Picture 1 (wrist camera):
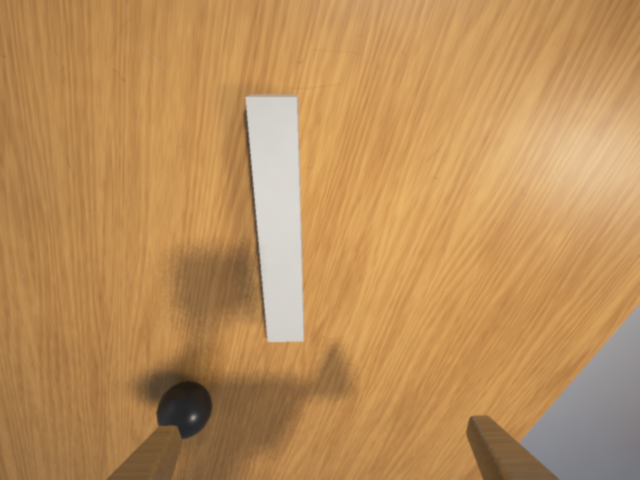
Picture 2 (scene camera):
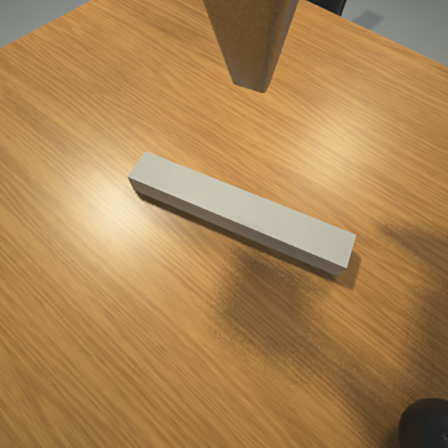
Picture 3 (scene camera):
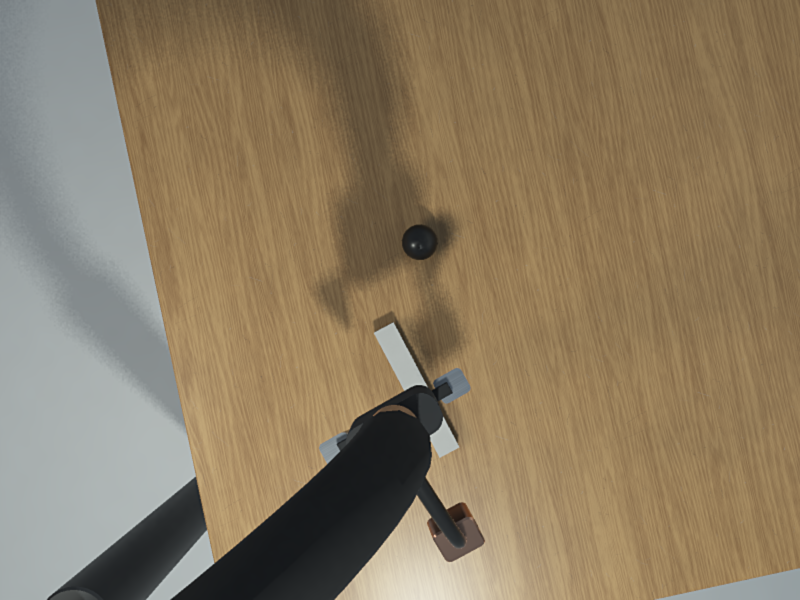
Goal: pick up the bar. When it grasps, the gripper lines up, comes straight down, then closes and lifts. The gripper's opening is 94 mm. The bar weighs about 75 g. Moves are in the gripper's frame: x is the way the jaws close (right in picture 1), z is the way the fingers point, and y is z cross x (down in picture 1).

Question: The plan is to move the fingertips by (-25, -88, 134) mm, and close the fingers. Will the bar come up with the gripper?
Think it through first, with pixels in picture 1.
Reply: Open fingertips: (184, 103) and (353, 99)
Their height above the table: 7 mm
Way in: clear.
The fingers overlap it by 11 mm from their tips.
Width at the pads: 26 mm
Once gripped, the pads press on it head-on.
Weight: about 75 g
Center of mass: (280, 234), 82 mm horizontally from the middle of where it's gripped
The pads can hold that.
Answer: Yes.
